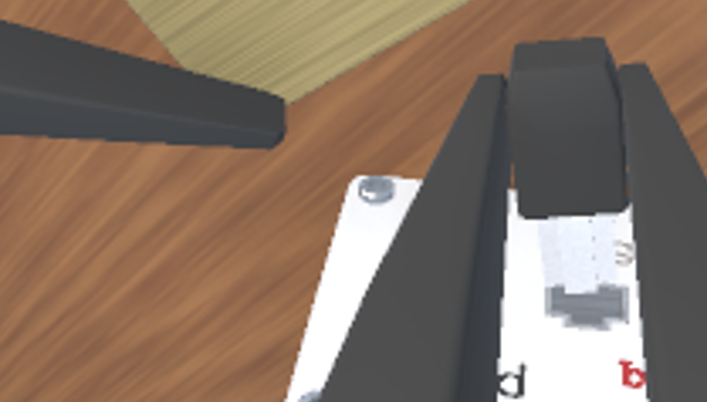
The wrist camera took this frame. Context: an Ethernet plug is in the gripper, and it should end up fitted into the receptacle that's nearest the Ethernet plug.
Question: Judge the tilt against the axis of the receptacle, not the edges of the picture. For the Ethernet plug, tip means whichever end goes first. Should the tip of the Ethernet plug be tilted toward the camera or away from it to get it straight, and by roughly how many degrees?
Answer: Away from the camera, 2°
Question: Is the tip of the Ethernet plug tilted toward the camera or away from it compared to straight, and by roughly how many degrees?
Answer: Toward the camera, 2°
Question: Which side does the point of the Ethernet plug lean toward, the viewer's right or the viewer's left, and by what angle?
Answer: The viewer's right, 12°
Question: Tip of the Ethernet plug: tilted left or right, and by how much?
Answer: Right by 12°
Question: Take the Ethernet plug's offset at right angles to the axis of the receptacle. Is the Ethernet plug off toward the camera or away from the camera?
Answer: toward the camera
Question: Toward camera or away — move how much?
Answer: 4 mm away from the camera.
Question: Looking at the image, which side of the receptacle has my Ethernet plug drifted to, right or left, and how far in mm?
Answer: Left, 2 mm
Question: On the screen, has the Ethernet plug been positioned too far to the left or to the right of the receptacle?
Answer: It has been positioned too far to the left.
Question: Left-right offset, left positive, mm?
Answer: 2 mm
